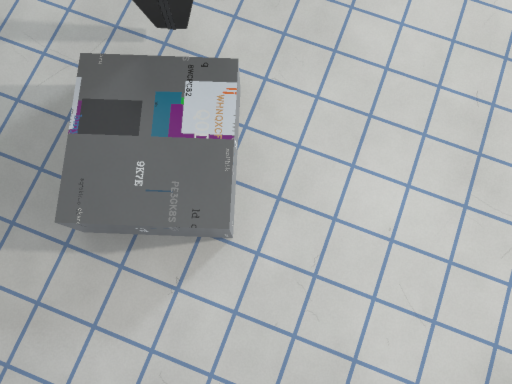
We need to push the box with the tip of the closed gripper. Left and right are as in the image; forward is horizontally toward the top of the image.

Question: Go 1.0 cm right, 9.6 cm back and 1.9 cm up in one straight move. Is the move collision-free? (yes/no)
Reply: no
